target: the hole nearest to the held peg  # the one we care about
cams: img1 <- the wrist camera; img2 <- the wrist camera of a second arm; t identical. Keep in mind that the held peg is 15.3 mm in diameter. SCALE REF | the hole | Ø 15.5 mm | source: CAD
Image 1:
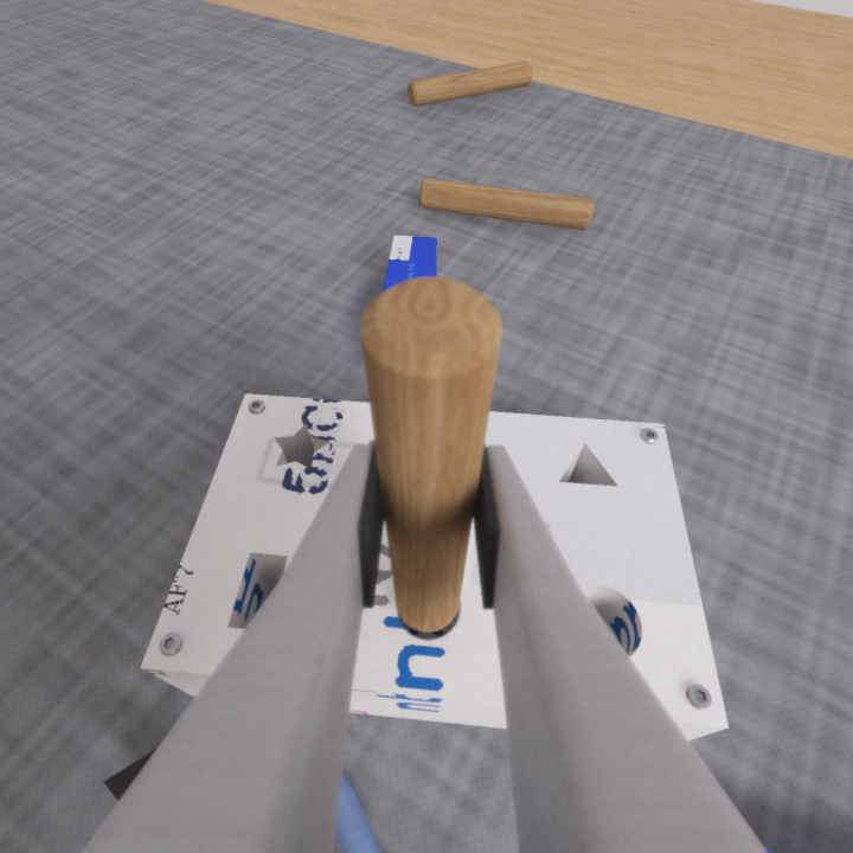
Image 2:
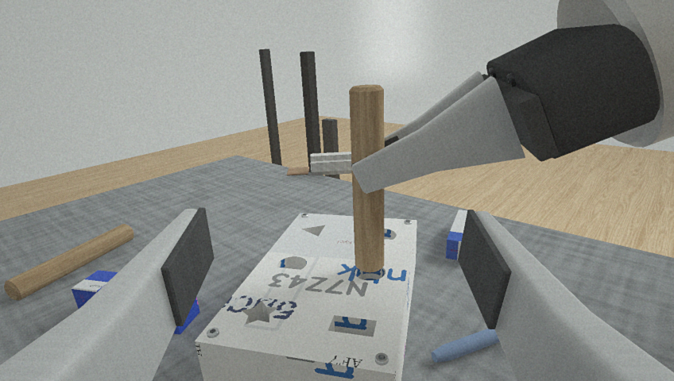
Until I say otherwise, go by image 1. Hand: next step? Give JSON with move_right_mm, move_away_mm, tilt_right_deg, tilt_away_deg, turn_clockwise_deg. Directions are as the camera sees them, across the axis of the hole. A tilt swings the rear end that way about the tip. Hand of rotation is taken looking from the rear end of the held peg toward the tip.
{"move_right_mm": 0.0, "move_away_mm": 0.0, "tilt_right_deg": 0, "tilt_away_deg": 0, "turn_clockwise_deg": 0}
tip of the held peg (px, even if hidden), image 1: [427, 601]
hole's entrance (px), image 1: [427, 605]
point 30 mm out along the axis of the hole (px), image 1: [428, 557]
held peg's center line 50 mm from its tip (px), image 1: [428, 501]
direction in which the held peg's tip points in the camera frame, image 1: [0.00, 0.60, 0.80]
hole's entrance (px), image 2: [369, 271]
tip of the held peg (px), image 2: [369, 266]
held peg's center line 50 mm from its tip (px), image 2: [368, 175]
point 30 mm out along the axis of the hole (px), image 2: [368, 220]
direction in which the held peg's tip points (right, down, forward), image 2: [0.05, 0.93, 0.37]
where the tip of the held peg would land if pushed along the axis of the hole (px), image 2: [369, 271]
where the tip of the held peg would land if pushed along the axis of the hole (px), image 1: [427, 606]
